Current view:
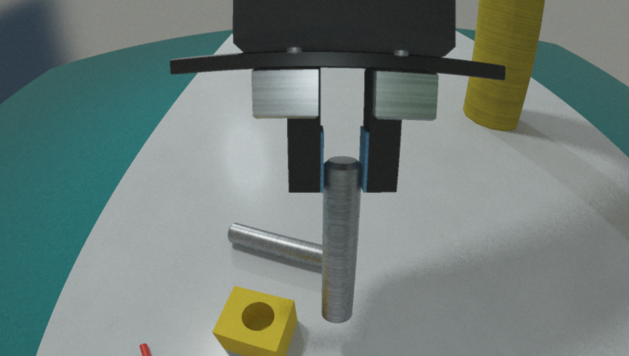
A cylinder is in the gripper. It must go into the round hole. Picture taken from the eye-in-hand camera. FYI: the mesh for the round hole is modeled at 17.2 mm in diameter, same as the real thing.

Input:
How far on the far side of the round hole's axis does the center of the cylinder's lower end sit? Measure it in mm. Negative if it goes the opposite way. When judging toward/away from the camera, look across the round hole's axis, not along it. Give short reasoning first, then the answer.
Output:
Tip at (336, 315), round hole at (257, 316)
Gap along the axis ≈ 5.4 mm
Pushed straight in, it lands at (336, 320)
Its miss has a component of 16.7 px to the near side
Scale that way ≈ 1.73 px/mm
Offset = 16.7 / 1.73 = 9.7 mm
Answer: -9.7

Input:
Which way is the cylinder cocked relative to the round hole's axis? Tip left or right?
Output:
left

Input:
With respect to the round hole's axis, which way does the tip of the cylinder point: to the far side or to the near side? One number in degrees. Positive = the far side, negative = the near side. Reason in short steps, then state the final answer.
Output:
If it were straight, the cylinder would be seen about 27° from end-on
It's seen about 47° from end-on
Its tail end leans 47 - 27 = 20° to the far side, so its tip points to the near side
Answer: -20
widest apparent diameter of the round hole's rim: 33 px
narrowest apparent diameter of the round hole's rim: 29 px
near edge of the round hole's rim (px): (259, 330)
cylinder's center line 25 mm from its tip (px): (338, 275)
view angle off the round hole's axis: 29 degrees
